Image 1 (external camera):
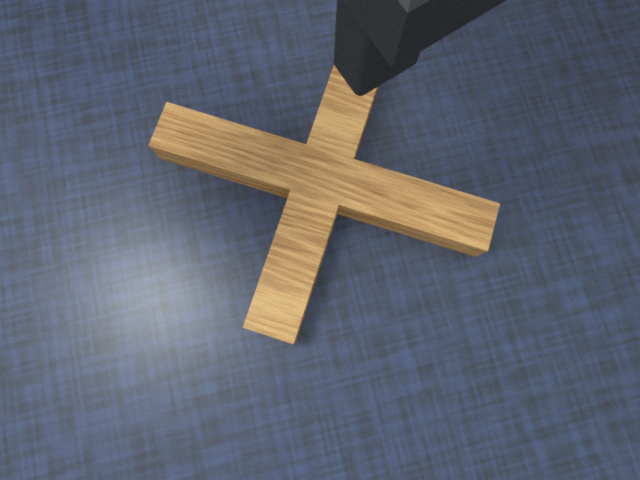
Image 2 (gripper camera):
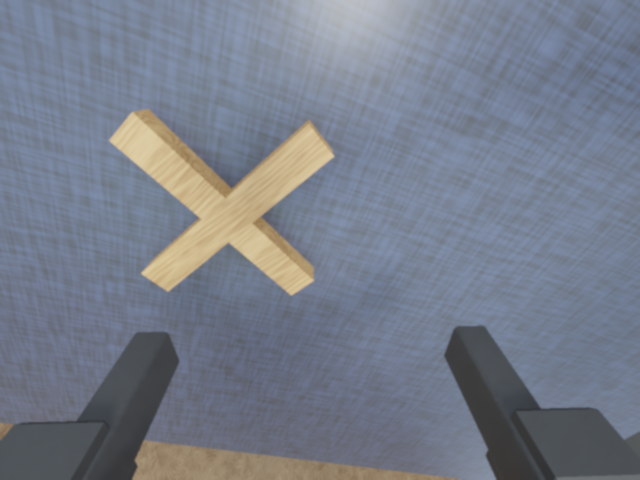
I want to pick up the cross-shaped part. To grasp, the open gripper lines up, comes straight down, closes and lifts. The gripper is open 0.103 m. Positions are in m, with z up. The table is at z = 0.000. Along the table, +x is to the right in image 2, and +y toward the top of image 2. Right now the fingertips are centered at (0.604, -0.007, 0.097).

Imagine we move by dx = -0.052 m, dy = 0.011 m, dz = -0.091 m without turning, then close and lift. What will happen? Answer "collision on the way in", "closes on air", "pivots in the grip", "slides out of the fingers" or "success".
success
